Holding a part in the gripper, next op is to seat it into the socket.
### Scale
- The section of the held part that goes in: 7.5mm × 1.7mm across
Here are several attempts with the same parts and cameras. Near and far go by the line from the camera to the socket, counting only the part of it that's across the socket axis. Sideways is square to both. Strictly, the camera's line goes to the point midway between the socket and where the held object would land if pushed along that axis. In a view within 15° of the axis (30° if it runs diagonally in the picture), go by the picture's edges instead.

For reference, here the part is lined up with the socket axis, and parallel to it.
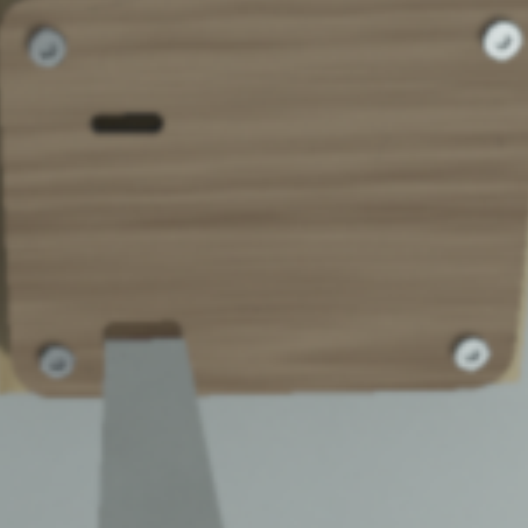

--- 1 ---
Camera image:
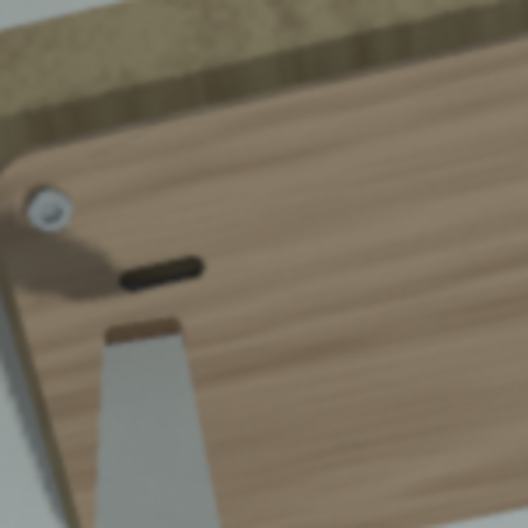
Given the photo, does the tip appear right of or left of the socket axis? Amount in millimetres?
left, 2.2 mm
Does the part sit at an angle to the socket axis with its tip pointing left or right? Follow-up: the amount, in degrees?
0 degrees
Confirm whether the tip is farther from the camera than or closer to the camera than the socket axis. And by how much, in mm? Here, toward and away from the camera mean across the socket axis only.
farther, 2.9 mm
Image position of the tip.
(143, 328)
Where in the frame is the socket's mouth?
(162, 274)
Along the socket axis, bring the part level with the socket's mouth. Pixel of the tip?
(141, 303)
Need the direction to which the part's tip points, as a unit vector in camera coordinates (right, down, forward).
[-0.03, -0.61, 0.79]

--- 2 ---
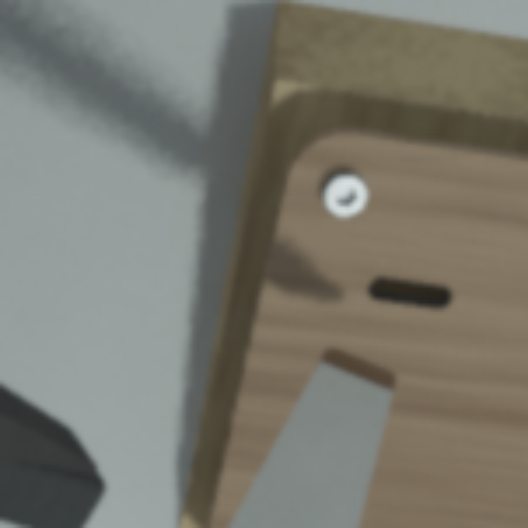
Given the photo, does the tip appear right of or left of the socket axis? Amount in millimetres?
left, 6.5 mm
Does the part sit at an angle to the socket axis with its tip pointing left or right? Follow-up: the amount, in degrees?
right, 16 degrees
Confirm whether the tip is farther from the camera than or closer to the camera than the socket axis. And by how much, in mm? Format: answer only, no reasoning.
farther, 1.6 mm
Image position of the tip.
(360, 366)
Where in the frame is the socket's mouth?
(410, 293)
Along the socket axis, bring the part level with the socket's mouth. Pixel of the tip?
(349, 328)
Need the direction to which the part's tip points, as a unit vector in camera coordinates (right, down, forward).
[0.25, -0.55, 0.79]

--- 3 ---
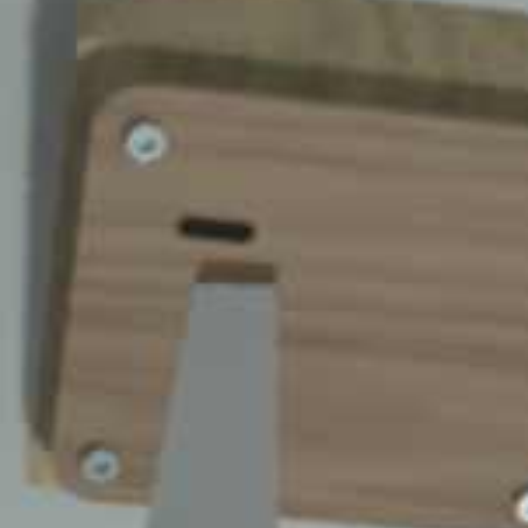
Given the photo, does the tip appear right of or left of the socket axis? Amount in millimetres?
right, 1.7 mm
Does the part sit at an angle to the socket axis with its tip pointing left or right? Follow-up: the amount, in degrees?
right, 7 degrees
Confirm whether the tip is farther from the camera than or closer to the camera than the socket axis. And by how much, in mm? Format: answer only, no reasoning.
closer, 8.9 mm
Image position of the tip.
(238, 268)
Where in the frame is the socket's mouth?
(216, 229)
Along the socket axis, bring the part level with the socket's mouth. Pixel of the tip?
(220, 147)
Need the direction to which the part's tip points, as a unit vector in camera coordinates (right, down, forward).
[0.09, -0.68, 0.73]

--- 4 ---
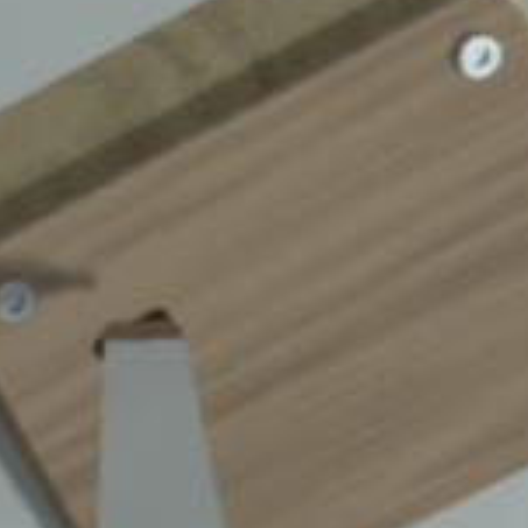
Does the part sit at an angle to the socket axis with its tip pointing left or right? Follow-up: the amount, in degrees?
right, 9 degrees
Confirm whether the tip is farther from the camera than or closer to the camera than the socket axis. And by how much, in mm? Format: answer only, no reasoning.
closer, 4.3 mm
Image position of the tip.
(143, 328)
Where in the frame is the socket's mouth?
(131, 334)
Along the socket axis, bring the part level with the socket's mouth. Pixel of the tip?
(126, 292)
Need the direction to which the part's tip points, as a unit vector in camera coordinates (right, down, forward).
[-0.03, -0.61, 0.79]

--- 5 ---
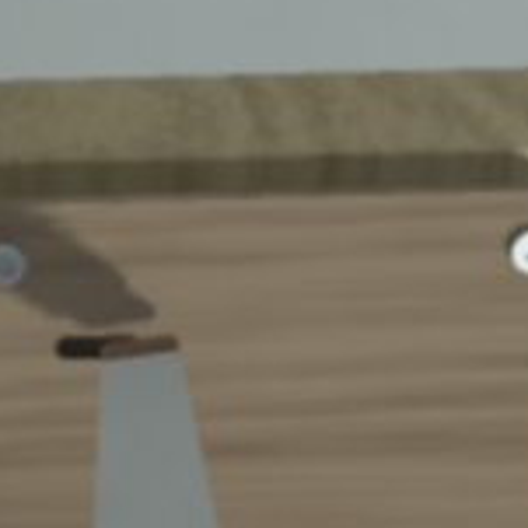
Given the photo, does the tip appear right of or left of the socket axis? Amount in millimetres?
right, 4.1 mm
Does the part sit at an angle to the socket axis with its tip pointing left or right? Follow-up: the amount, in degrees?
right, 1 degree
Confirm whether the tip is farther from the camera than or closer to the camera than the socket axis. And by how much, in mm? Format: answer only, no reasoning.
closer, 1.4 mm
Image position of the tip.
(140, 346)
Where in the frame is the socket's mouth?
(97, 347)
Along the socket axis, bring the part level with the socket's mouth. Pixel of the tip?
(138, 330)
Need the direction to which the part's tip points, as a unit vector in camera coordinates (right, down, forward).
[-0.04, -0.58, 0.81]

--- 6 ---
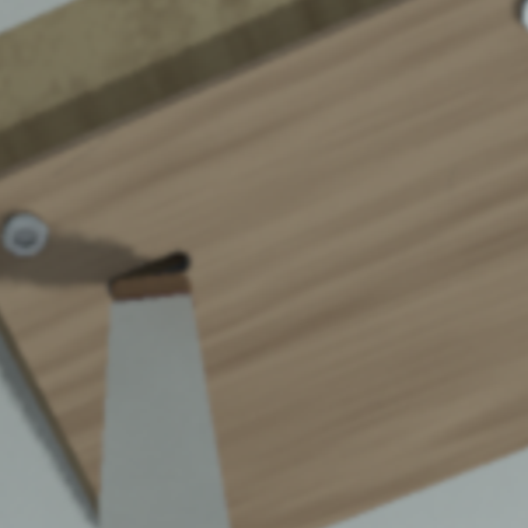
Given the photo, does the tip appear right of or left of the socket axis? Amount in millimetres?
0.0 mm
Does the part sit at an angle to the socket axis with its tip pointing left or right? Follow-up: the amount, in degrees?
right, 4 degrees
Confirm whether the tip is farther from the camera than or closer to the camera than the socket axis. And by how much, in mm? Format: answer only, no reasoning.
0.0 mm
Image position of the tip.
(150, 284)
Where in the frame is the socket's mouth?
(149, 275)
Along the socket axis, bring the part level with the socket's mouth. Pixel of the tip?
(149, 275)
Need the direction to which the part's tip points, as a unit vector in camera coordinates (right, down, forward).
[-0.02, -0.66, 0.75]

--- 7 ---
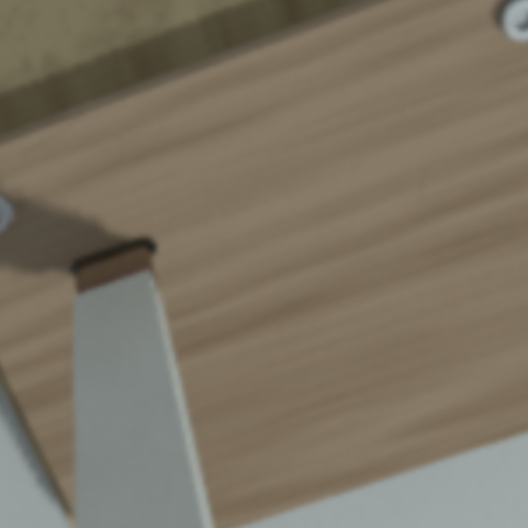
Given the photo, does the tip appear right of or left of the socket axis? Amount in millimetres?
left, 0.1 mm
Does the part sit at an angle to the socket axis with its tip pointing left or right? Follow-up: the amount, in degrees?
0 degrees
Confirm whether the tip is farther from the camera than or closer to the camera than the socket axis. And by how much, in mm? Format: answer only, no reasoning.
0.0 mm
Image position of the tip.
(113, 265)
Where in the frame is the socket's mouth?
(113, 258)
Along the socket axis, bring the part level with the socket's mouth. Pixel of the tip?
(112, 258)
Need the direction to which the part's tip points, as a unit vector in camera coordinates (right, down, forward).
[-0.07, -0.68, 0.73]
